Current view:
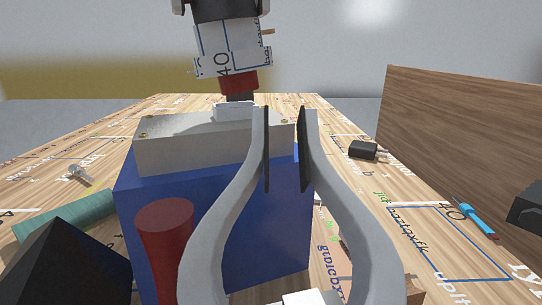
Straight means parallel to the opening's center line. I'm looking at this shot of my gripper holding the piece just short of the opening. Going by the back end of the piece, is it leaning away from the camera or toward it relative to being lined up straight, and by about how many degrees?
Away from the camera, 3°
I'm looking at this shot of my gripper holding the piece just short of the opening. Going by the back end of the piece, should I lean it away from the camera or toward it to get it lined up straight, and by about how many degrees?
Toward the camera, 3°
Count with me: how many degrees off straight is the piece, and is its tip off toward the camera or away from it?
3 degrees, toward the camera.
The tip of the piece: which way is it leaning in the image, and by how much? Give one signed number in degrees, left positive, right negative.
-9°
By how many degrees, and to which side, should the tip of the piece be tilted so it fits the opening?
9° to the left
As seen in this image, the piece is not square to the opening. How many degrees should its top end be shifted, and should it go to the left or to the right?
9 degrees, to the right
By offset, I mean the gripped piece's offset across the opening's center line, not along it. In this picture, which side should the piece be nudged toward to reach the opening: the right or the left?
It should be nudged toward the left.
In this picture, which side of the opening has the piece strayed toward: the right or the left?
It has strayed toward the right.
